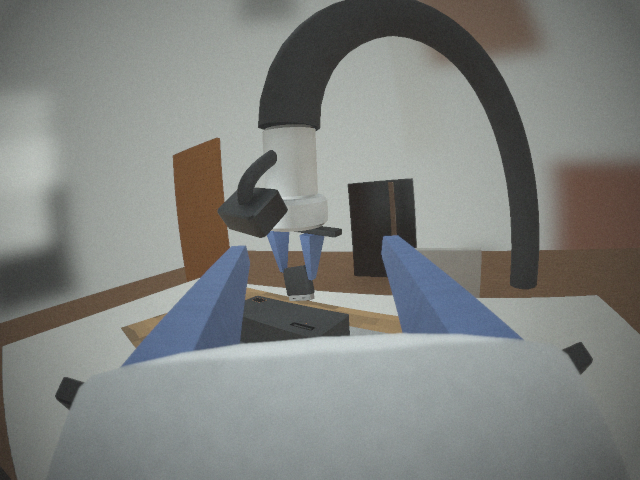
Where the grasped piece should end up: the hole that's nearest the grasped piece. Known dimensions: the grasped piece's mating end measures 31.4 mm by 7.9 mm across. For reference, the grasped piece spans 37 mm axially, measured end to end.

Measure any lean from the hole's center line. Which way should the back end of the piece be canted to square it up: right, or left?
It should be canted right.

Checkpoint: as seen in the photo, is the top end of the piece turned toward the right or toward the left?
left

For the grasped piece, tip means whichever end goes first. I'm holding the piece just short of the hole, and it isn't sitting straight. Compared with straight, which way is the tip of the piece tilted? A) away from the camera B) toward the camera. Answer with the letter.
B

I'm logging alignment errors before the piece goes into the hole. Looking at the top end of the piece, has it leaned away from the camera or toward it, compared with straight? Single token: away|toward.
away

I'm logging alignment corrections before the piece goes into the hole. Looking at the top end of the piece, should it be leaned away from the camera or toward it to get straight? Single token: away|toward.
toward

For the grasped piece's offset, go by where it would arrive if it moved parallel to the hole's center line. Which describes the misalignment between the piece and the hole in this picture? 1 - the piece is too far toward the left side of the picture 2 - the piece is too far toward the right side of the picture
2

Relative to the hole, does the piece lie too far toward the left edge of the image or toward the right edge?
It lies too far toward the right edge.
